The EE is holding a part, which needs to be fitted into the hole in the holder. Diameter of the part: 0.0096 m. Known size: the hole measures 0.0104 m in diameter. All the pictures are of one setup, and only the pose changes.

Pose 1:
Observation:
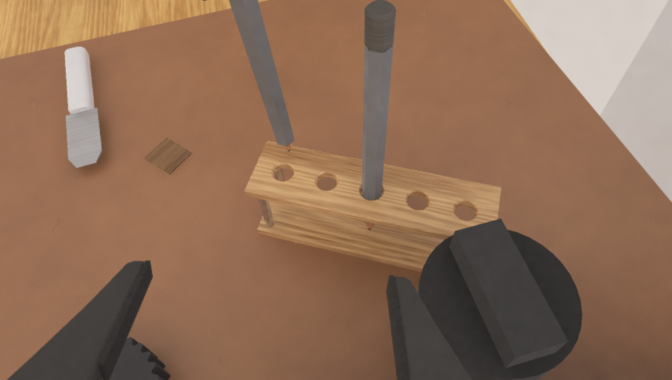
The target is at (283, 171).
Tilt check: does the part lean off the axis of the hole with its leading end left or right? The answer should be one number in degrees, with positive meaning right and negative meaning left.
3.2
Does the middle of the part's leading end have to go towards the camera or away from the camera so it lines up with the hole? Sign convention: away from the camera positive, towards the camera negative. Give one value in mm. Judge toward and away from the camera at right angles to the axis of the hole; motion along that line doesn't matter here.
-11

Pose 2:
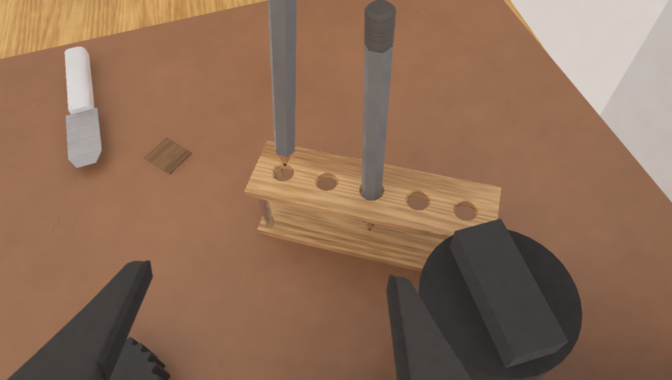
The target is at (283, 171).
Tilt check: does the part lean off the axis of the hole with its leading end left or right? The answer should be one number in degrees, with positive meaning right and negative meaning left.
-5.4
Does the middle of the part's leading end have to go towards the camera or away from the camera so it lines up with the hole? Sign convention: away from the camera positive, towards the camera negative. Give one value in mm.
1

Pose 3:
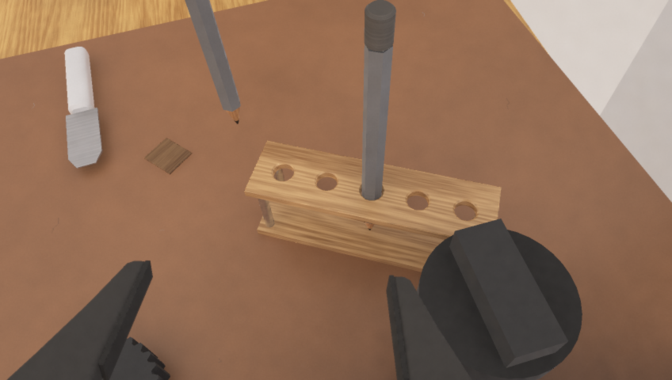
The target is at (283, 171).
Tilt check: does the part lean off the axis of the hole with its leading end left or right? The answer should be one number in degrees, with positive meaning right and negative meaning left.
1.2
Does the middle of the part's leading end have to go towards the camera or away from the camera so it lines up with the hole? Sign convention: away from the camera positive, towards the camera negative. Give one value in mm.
-29

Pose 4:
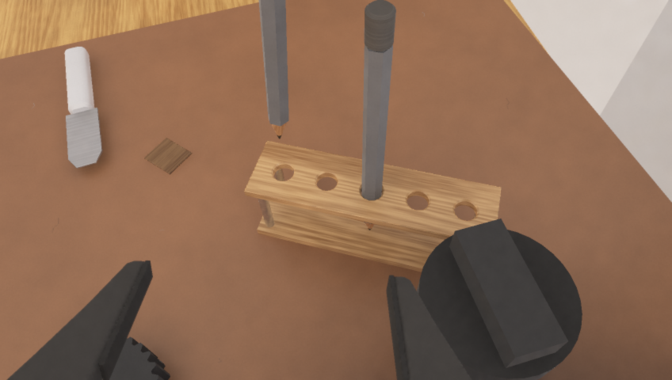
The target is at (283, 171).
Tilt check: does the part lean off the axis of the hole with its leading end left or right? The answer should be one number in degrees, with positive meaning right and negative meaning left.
-5.0
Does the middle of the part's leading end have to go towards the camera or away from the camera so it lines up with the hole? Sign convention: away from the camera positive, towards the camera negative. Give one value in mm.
-4

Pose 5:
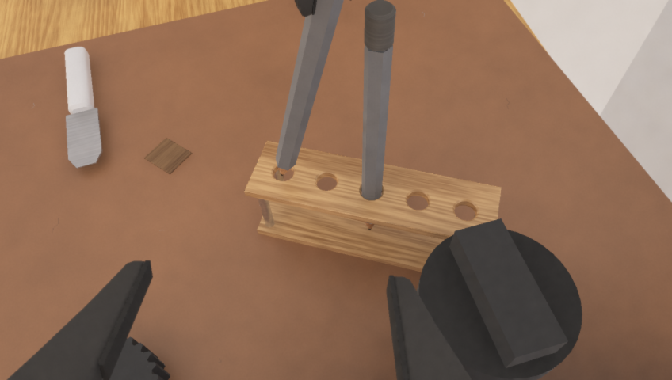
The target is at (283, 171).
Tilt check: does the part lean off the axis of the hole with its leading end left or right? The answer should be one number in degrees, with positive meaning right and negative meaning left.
-11.7
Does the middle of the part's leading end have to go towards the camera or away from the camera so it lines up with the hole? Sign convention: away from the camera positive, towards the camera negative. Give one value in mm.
3

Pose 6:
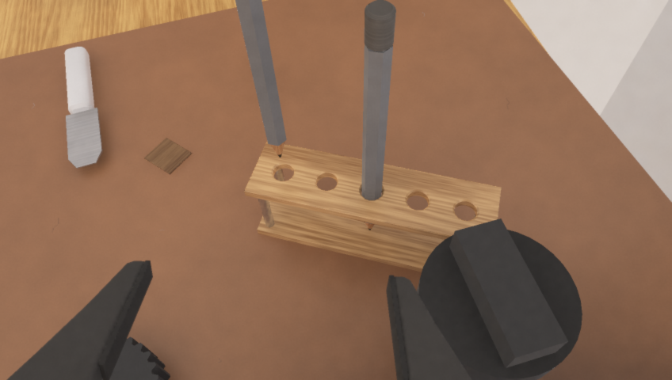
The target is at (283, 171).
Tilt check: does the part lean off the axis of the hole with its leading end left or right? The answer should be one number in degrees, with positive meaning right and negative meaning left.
0.0
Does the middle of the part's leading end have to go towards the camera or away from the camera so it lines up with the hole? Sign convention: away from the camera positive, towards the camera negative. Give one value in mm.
0

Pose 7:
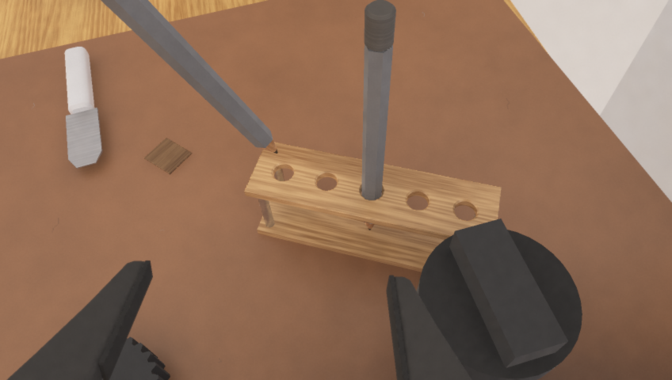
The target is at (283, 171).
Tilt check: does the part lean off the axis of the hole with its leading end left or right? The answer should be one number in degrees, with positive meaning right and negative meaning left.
19.4
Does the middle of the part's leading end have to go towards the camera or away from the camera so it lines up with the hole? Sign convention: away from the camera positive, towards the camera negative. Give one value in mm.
1
